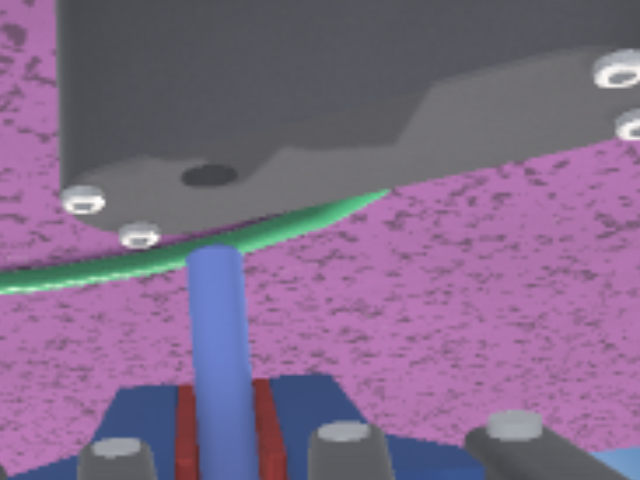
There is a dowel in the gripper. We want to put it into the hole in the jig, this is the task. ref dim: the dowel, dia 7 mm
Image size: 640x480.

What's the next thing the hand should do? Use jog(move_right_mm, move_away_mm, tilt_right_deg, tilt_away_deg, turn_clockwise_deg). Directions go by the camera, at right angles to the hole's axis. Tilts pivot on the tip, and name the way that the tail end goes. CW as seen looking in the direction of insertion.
jog(-0.1, -3.7, -1, 1, 0)
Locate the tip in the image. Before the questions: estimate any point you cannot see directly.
(213, 252)
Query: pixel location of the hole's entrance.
(208, 176)
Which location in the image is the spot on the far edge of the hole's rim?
(209, 187)
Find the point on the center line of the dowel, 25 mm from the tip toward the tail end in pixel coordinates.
(228, 449)
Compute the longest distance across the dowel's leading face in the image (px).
47 px
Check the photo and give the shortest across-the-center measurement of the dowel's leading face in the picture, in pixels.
17 px
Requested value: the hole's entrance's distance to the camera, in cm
16.5 cm
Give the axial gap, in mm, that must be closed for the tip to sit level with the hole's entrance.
8.5 mm
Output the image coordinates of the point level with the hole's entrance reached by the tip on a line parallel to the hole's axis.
(210, 188)
